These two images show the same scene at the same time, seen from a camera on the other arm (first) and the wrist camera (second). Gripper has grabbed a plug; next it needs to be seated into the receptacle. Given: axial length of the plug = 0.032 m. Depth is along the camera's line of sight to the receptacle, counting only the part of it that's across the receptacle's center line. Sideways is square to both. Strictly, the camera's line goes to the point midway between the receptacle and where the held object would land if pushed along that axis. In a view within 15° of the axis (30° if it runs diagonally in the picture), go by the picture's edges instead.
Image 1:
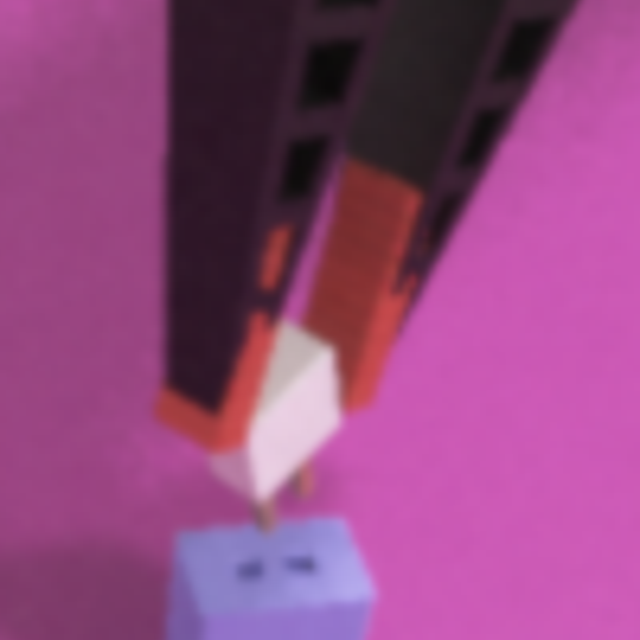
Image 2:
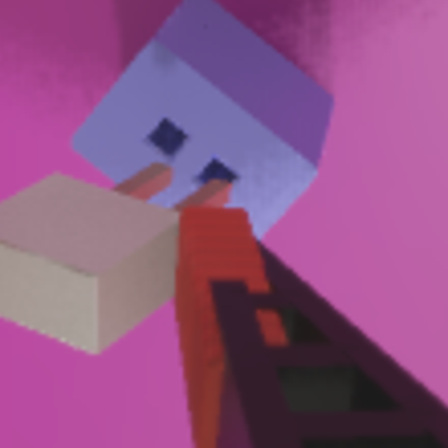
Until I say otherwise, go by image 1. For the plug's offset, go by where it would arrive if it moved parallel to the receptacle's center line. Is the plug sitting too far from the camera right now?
Yes
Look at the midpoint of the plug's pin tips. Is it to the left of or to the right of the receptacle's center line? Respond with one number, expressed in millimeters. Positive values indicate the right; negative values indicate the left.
0.3
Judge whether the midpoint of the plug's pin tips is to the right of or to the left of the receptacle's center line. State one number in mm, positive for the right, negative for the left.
0.3
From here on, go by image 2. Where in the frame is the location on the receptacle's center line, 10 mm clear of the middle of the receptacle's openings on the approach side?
[175, 188]
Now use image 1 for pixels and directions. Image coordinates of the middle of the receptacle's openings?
[274, 565]
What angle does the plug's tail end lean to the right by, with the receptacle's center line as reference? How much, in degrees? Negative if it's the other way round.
-10
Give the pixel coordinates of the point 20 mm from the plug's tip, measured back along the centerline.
[272, 427]
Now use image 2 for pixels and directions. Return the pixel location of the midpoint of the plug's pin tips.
[192, 181]
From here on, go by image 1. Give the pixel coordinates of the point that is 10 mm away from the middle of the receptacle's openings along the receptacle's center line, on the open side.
[281, 513]
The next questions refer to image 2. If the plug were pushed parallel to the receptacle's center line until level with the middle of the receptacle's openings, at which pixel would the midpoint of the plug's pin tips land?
[206, 153]
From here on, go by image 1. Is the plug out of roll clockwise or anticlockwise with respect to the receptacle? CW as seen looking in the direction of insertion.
anticlockwise
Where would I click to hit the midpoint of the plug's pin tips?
[284, 508]
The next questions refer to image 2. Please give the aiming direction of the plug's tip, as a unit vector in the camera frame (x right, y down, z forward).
[0.55, -0.17, 0.82]
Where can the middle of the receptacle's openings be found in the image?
[191, 158]
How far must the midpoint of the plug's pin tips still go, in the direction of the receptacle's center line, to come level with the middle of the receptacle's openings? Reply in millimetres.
9.3 mm
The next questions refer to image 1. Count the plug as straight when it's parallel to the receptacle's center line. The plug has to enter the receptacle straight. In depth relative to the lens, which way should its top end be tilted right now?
Away from the lens
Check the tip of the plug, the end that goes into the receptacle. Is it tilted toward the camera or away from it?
Away from it
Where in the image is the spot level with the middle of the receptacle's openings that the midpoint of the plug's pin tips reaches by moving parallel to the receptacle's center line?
[277, 556]
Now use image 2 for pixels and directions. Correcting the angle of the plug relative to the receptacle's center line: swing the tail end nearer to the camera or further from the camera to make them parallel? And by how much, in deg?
10 degrees nearer
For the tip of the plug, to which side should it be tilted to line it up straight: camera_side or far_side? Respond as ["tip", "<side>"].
["tip", "far_side"]
